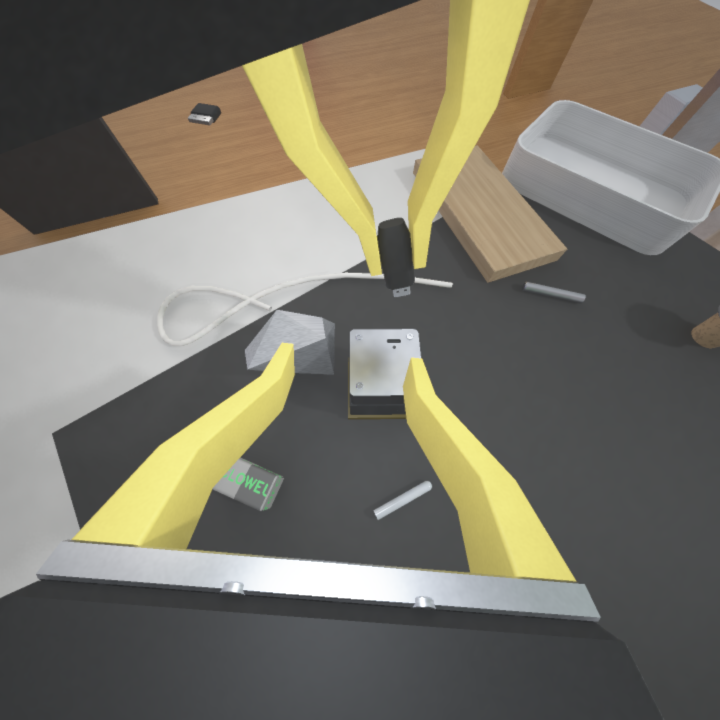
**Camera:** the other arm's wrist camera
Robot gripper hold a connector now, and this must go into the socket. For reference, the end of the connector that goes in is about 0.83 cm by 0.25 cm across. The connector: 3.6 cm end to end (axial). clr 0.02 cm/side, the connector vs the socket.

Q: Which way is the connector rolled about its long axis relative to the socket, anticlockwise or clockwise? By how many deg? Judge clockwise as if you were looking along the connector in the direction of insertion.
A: Anticlockwise, 3 deg

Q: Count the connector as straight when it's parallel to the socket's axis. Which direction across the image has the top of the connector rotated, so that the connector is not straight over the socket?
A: Left

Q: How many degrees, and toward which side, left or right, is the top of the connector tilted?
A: 17 degrees, left

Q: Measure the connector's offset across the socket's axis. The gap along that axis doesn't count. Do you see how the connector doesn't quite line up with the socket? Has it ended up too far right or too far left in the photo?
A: It's ended up too far left.

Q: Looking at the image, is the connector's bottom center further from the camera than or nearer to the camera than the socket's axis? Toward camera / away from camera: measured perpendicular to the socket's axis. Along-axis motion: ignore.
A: Further

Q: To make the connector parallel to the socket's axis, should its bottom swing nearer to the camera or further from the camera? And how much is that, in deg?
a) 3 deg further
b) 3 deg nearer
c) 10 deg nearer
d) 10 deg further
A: d

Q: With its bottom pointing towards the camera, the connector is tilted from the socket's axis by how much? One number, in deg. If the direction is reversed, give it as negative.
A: 10
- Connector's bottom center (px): [402, 294]
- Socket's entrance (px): [393, 341]
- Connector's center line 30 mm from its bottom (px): [393, 238]
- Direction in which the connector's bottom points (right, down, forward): [0.23, 0.60, 0.76]
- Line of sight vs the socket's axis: 28 deg
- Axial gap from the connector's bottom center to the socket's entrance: 36 mm
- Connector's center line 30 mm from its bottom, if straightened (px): [413, 248]
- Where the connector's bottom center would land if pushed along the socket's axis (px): [393, 330]
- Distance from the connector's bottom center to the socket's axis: 7 mm
